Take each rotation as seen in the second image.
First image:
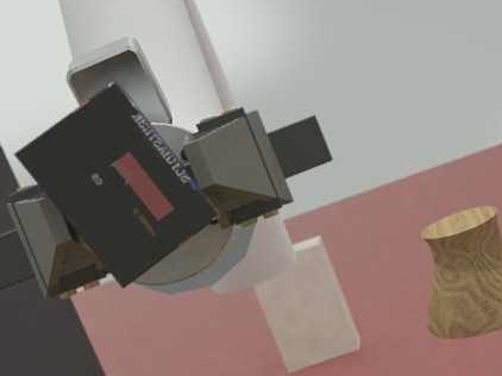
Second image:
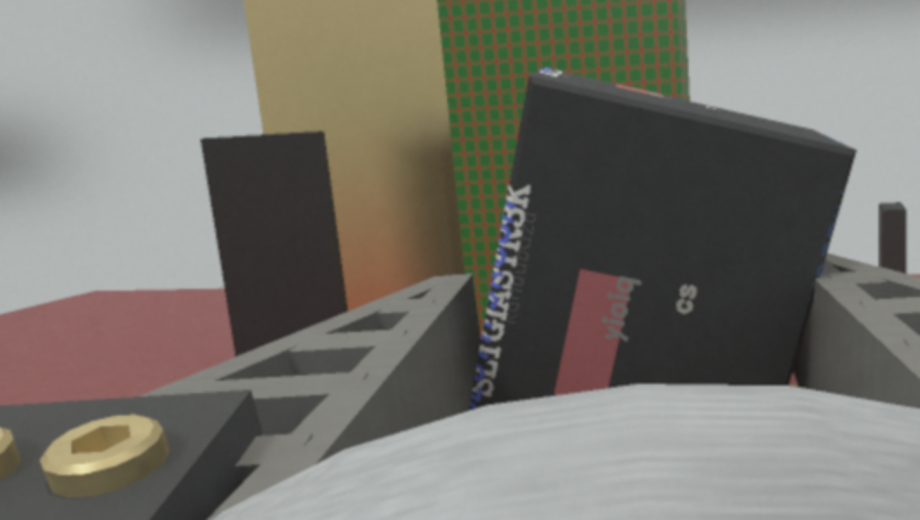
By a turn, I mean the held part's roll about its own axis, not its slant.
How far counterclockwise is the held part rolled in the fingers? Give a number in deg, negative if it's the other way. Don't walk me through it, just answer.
-16
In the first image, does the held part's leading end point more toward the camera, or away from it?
toward
